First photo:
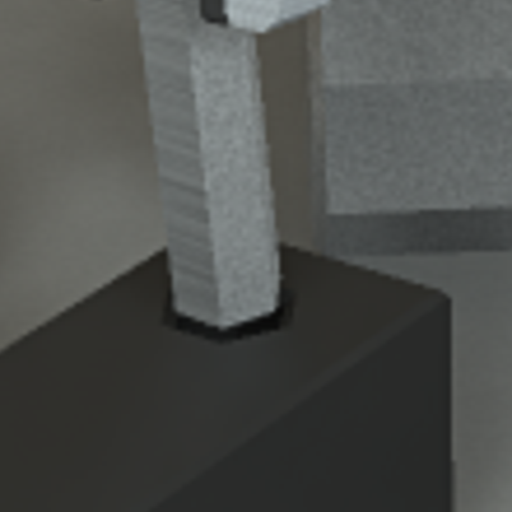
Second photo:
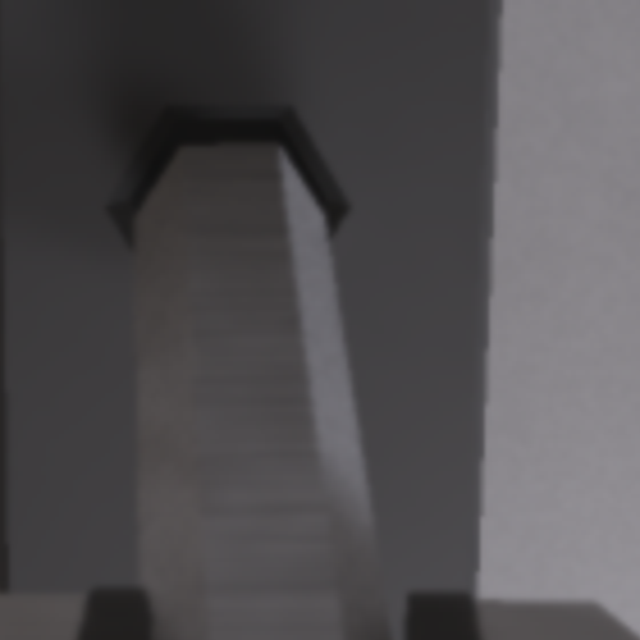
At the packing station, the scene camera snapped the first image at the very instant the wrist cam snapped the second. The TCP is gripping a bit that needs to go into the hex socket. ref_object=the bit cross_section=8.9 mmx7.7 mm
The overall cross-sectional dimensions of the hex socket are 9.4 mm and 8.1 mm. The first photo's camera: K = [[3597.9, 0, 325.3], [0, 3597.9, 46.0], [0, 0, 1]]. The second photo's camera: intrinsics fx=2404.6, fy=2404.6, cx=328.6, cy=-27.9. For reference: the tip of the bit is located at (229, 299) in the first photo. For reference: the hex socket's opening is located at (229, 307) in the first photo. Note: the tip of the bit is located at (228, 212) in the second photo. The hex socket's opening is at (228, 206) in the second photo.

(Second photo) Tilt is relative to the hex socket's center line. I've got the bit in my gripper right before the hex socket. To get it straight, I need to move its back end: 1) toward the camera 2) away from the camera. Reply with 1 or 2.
1

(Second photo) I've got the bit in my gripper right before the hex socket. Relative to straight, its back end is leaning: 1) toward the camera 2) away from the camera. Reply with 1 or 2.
2

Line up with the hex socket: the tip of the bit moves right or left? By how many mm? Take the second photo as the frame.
0.0 mm

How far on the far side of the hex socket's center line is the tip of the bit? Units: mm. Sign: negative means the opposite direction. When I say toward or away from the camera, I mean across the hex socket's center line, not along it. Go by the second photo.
0.0

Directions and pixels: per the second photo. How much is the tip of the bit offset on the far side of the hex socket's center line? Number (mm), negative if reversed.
0.0

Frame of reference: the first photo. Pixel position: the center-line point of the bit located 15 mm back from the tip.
(210, 138)

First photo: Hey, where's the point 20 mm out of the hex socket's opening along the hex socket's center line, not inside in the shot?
(219, 71)

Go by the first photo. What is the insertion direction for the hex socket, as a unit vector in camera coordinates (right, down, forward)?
[0.03, 0.92, 0.40]

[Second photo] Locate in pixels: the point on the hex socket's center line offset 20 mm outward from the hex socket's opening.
(229, 387)

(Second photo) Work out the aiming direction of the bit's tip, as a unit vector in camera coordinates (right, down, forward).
[-0.08, -0.40, 0.91]

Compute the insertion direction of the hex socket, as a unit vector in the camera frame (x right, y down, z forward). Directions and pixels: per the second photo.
[-0.04, -0.26, 0.96]

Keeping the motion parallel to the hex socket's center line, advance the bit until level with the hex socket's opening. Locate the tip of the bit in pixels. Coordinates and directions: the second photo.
(228, 206)

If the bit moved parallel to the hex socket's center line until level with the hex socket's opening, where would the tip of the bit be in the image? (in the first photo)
(229, 307)

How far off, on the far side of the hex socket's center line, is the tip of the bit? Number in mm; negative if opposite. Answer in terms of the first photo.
0.0

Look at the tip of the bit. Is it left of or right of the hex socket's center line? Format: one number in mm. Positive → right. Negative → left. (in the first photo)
0.0
